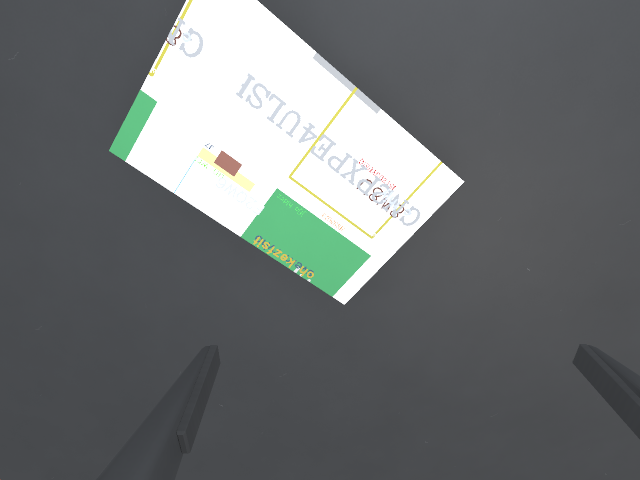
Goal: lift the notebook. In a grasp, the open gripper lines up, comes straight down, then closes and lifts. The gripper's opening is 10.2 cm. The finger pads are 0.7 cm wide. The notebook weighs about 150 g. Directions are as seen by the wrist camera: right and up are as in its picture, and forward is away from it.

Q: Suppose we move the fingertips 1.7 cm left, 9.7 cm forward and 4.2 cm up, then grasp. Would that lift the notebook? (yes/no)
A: no

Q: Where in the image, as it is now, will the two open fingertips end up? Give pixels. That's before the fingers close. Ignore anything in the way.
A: (239, 223) and (420, 223)
